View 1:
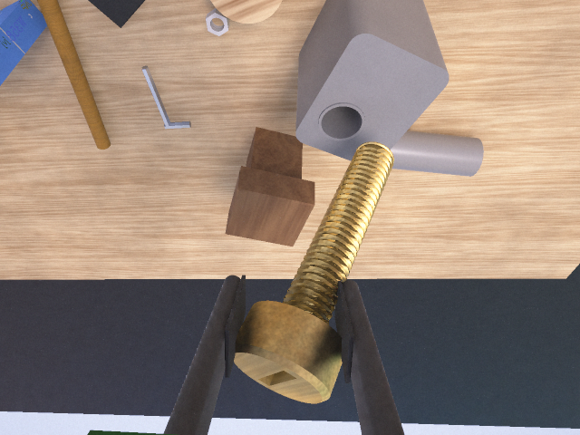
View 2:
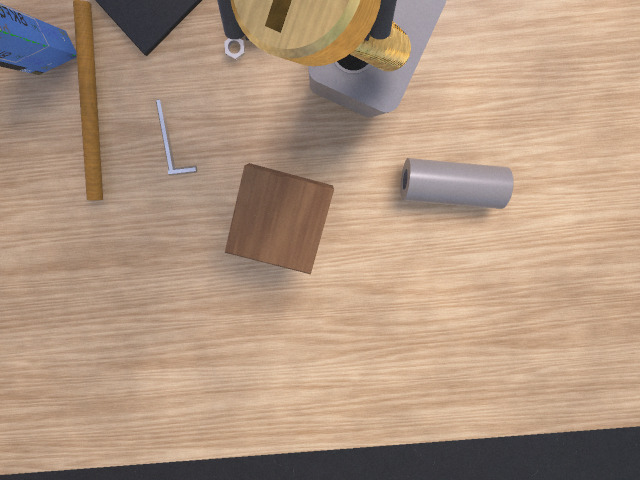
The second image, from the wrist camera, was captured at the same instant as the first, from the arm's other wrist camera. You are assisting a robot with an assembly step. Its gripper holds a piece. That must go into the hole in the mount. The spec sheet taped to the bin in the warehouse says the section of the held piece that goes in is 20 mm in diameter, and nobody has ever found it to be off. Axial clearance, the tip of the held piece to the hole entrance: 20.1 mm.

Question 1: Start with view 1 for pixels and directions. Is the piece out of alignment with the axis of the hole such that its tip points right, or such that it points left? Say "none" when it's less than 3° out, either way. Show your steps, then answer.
Tip at (375, 156)
50 mm back along its center line: (342, 230)
If it were straight, that would be at (385, 237)
The difference has a component of 42.5 px left
At about 2.36 px/mm, that's 42.5 / 2.36 = 18.0 mm
Its tail end leans asin(18.0 / 50) = 21° that way, so its tip points right
Answer: Right

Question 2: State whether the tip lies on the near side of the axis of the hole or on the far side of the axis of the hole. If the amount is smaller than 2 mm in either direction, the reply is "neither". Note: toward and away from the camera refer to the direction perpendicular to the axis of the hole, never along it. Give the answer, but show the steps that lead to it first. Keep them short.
Tip at (375, 156), hole at (341, 123)
Gap along the axis ≈ 20.1 mm
Pushed straight in, it lands at (371, 130)
Its miss has a component of 10.9 px to the far side
Scale that way ≈ 1.48 px/mm
Offset = 10.9 / 1.48 = 7.4 mm
Answer: Far side
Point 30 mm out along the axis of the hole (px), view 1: (344, 163)
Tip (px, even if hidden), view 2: (391, 50)
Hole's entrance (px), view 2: (353, 49)
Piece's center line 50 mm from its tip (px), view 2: (363, 30)
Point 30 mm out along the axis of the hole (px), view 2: (359, 37)
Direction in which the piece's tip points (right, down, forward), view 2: [0.37, -0.22, 0.90]
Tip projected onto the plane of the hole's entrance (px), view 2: (384, 57)

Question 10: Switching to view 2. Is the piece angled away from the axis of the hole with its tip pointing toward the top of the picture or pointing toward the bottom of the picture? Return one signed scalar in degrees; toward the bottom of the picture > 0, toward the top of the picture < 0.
-1

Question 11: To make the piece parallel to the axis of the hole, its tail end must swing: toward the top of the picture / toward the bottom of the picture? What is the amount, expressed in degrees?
Up, 1°

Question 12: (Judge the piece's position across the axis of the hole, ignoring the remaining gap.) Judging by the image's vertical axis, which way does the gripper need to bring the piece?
Up

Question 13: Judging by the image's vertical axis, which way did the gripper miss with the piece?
Down
